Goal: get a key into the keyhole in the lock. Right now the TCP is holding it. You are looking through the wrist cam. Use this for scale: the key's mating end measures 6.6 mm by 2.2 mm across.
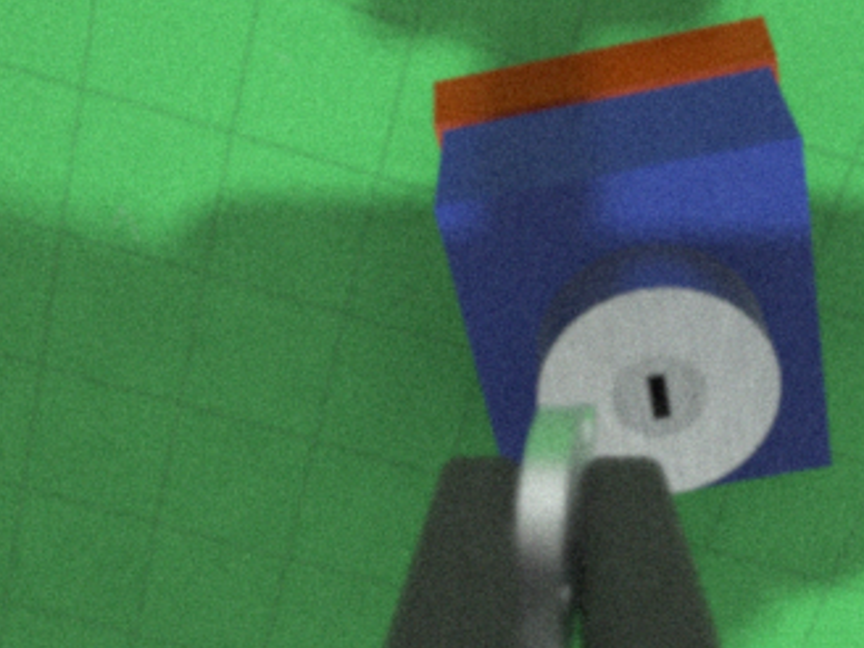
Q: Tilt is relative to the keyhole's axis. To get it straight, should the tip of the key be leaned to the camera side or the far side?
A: Lean it 13° to the camera side.

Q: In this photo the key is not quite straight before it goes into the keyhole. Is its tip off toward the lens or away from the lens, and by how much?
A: Away from the lens, 13°

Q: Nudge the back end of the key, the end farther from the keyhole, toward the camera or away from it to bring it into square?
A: Away from it

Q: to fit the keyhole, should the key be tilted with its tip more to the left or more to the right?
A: left

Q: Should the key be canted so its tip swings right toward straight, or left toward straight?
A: Left

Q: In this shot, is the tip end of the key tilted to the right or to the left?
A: It's tilted to the right.

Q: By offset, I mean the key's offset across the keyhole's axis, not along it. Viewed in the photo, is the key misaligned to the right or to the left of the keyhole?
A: Left

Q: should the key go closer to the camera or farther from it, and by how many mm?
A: farther from the camera, 22.8 mm

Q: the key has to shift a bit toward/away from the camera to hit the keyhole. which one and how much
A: away, 22.8 mm

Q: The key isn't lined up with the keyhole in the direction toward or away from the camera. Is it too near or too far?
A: Too near

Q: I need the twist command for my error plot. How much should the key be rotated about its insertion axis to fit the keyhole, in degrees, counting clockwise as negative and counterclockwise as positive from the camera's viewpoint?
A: 11°

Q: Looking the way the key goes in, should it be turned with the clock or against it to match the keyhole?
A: Against it

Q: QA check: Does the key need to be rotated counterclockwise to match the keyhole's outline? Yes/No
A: Yes
